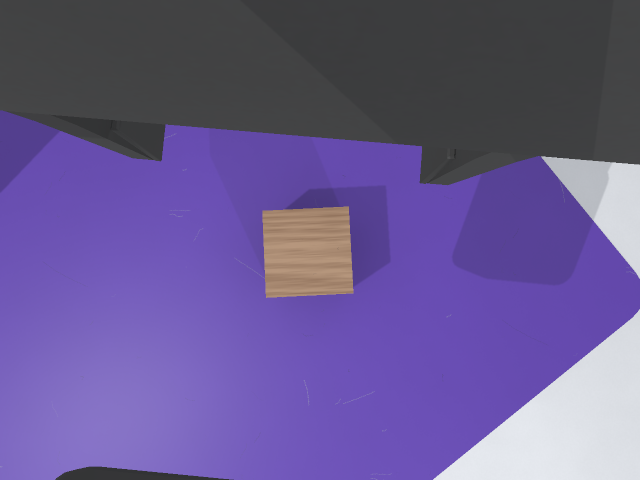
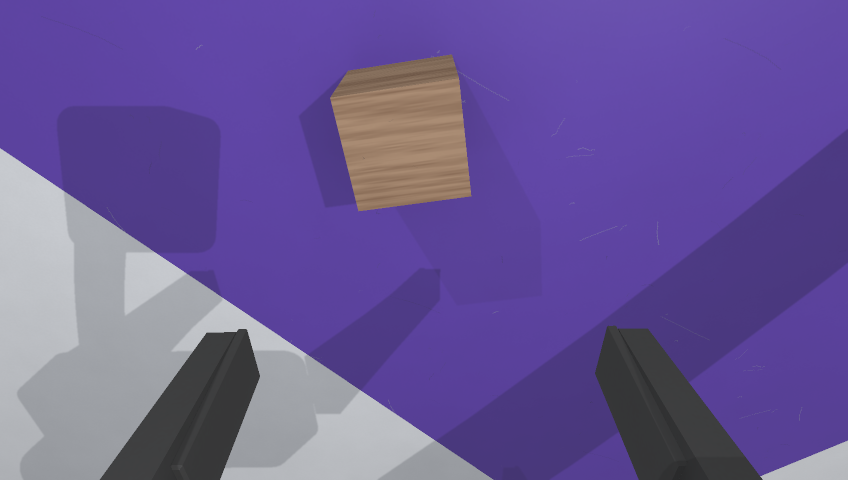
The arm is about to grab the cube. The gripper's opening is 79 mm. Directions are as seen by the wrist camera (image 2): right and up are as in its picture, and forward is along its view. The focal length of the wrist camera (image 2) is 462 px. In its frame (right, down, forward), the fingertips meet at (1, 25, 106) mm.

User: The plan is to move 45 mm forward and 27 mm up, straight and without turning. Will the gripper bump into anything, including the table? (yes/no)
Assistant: no

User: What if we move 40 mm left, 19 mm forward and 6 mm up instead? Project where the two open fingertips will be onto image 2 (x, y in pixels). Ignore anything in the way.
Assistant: (131, 313) and (422, 310)

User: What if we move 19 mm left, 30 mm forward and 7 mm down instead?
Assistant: (229, 349) and (497, 347)

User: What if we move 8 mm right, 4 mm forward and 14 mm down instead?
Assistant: (294, 407) and (626, 405)

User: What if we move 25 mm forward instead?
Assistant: (286, 331) and (566, 328)

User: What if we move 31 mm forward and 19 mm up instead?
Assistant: (292, 262) and (560, 260)

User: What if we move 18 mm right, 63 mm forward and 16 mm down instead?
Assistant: (366, 355) and (583, 353)
